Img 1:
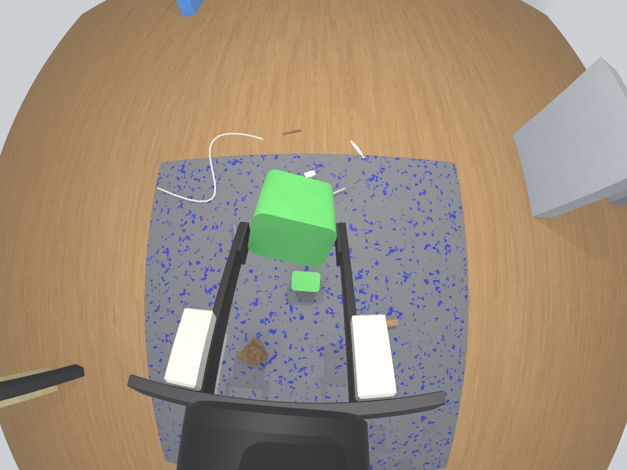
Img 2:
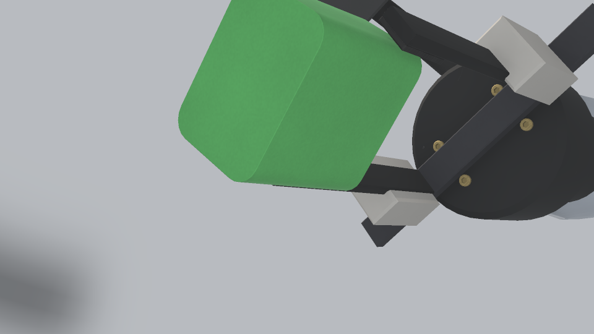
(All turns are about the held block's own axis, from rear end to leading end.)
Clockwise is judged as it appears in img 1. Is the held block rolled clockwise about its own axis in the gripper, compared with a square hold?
Yes

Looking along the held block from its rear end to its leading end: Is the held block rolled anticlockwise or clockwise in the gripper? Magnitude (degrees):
Clockwise, 17°

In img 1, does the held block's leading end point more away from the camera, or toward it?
Away
